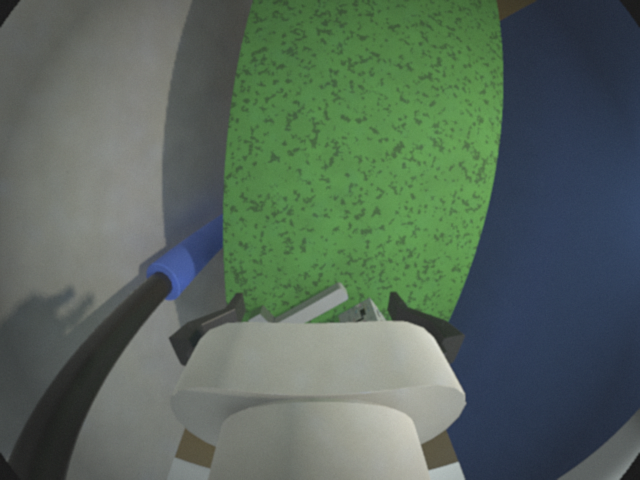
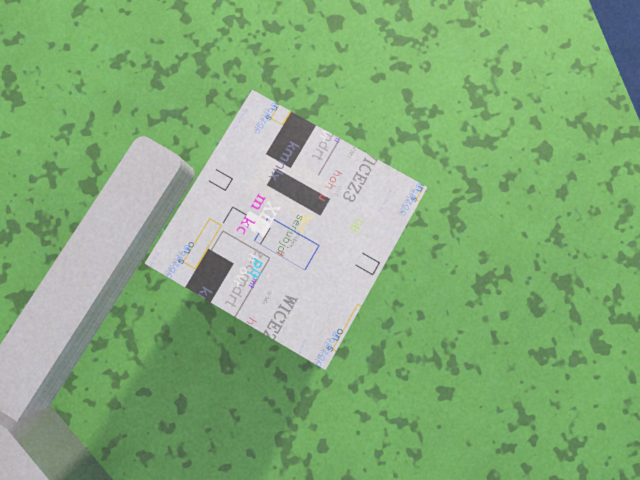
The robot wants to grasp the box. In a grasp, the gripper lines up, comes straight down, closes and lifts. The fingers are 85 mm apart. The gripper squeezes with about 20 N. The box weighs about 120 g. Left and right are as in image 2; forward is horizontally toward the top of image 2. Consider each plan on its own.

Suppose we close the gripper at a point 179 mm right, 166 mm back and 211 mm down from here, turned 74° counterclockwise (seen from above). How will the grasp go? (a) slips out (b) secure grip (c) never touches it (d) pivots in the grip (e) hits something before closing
e

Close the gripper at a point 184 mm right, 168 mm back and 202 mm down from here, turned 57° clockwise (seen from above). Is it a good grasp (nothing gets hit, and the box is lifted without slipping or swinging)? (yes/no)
yes

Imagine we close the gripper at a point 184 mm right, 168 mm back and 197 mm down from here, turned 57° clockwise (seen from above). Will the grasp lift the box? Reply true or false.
true
